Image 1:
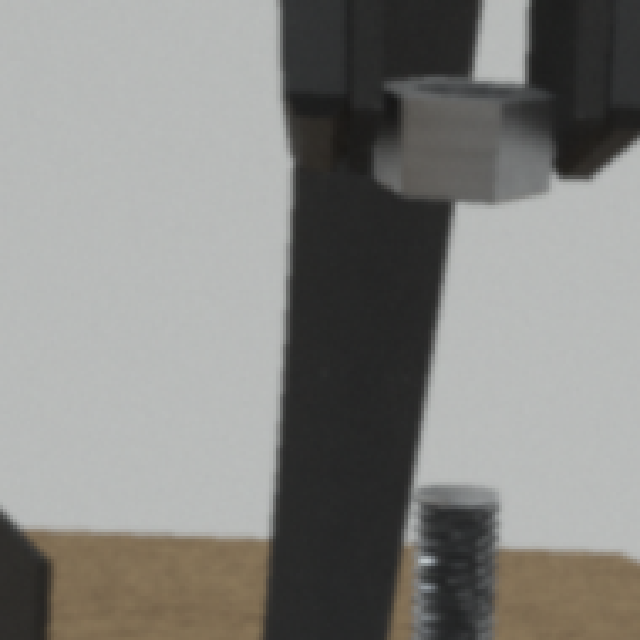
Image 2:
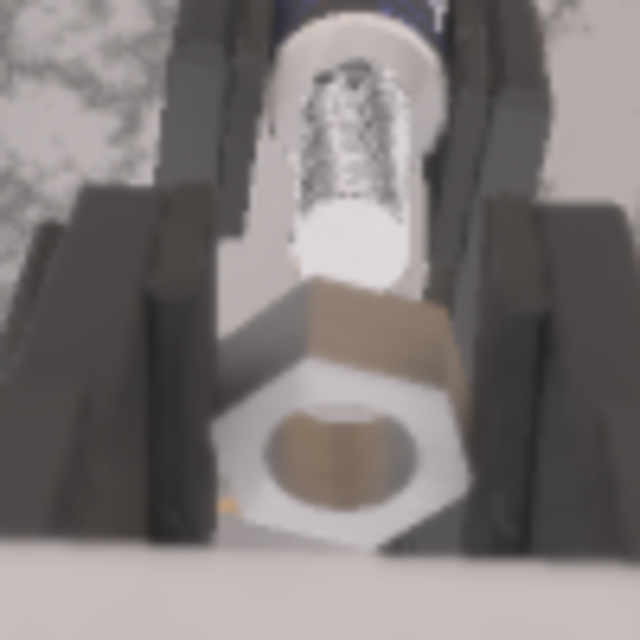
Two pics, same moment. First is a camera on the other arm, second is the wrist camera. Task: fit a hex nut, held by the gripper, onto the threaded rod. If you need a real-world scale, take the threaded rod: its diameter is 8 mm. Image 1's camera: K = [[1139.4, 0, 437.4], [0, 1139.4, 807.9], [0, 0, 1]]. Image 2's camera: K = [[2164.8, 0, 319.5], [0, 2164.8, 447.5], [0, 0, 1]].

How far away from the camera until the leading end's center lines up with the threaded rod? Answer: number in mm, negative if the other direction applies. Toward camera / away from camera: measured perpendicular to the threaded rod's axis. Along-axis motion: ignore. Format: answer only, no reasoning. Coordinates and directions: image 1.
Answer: -4.7
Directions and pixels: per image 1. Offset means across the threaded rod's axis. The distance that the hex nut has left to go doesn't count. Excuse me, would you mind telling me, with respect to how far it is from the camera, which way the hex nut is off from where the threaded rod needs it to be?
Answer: Too far from the camera
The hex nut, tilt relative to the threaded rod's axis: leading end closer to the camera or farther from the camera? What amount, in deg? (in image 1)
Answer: farther, 13°
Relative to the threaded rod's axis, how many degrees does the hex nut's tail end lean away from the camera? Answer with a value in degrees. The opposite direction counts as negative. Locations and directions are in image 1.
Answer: -13
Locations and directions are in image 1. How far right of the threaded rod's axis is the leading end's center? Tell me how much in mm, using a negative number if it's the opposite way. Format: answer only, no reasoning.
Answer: -0.5
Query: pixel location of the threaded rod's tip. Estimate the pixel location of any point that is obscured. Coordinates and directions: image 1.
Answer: (457,492)
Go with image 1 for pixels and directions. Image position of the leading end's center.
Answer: (460,186)
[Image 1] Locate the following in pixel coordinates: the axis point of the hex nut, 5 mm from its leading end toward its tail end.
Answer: (464,116)
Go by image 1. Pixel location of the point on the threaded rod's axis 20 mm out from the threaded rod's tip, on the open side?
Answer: (465,237)
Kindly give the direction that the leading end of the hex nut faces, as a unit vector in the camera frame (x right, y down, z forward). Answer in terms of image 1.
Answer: [-0.04, 0.78, 0.62]
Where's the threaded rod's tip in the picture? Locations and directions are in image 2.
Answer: (350,251)
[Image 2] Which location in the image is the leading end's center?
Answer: (345,370)
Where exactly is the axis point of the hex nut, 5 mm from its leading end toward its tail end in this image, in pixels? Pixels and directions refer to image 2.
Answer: (342,434)
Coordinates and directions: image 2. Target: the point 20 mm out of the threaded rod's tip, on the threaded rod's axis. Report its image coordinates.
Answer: (344,408)
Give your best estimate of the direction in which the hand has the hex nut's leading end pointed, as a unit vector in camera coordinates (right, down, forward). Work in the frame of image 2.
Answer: [0.04, -0.71, 0.70]
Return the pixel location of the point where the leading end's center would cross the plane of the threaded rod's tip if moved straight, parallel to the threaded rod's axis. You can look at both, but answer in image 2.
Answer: (352,186)
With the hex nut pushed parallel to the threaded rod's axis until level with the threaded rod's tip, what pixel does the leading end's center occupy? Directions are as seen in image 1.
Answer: (451,482)
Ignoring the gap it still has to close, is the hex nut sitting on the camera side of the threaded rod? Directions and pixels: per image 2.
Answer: Yes
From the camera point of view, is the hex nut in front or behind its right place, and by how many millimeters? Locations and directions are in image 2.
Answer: In front, 4.7 mm
